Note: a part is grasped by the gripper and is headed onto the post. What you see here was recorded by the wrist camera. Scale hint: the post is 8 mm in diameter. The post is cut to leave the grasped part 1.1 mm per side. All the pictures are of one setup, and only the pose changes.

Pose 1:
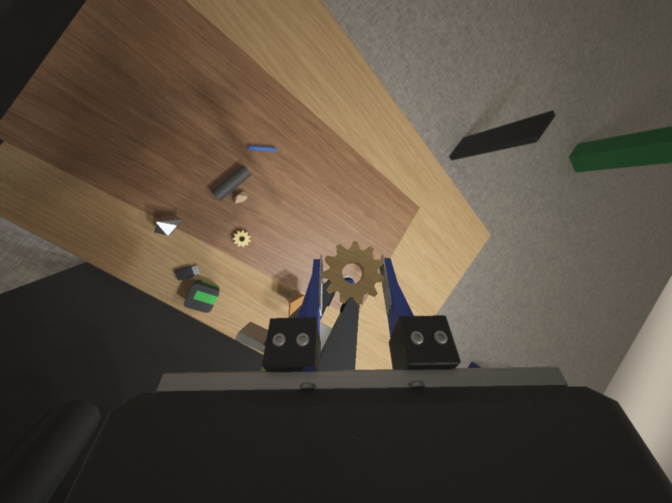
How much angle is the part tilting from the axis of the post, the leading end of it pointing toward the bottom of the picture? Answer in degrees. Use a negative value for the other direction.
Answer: 0

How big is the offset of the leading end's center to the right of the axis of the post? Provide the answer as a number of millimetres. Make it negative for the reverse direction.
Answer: -0.1

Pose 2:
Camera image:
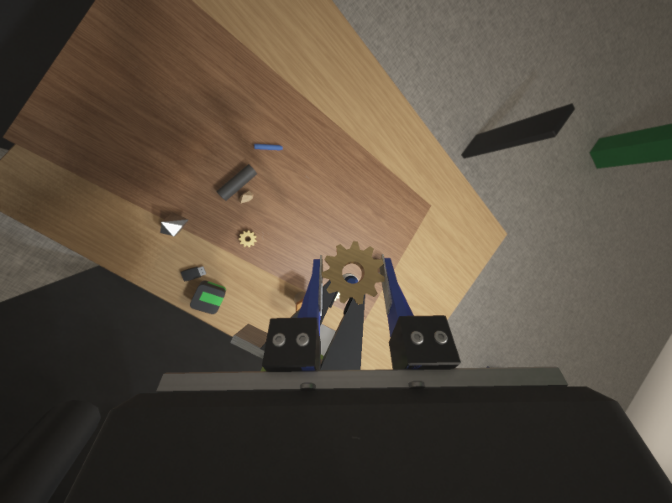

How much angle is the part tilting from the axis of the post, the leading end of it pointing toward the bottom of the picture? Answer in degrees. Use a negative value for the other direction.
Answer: 0

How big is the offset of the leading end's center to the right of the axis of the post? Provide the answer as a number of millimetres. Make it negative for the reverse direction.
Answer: -0.1

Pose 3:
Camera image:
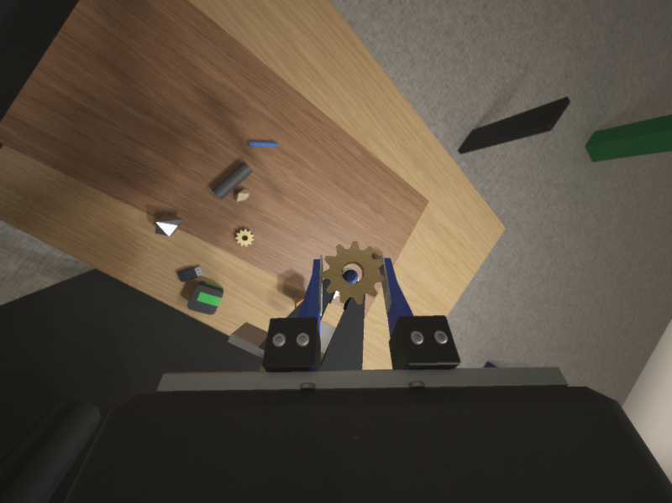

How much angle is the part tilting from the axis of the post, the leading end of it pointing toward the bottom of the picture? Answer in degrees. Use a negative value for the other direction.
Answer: 0

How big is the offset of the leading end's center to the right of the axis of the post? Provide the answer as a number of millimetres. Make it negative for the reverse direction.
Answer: 0.4

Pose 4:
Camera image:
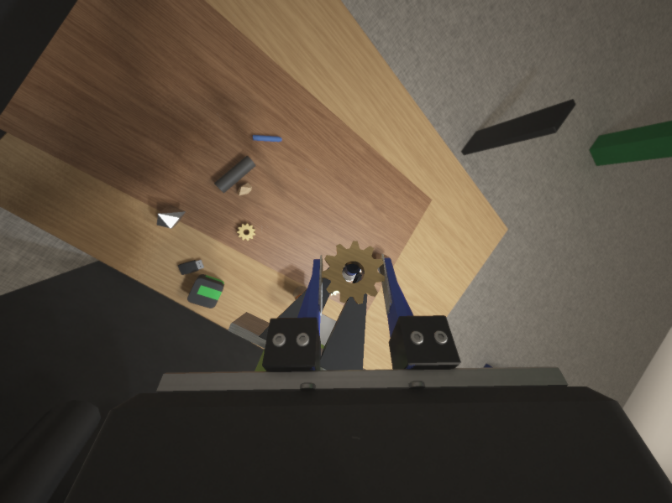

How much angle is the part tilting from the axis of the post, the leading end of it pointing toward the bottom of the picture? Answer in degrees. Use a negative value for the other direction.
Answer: 1

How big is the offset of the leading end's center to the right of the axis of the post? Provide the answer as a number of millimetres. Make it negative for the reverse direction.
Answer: -1.2
